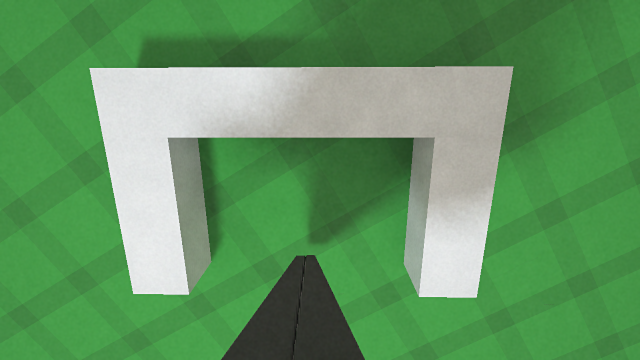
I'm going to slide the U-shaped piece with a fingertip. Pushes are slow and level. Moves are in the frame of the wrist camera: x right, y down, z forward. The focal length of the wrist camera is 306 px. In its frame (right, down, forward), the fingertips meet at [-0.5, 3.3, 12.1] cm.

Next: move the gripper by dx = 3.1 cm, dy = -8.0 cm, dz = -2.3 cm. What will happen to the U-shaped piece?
It slides, and turns counterclockwise by about 15° (seen from above).
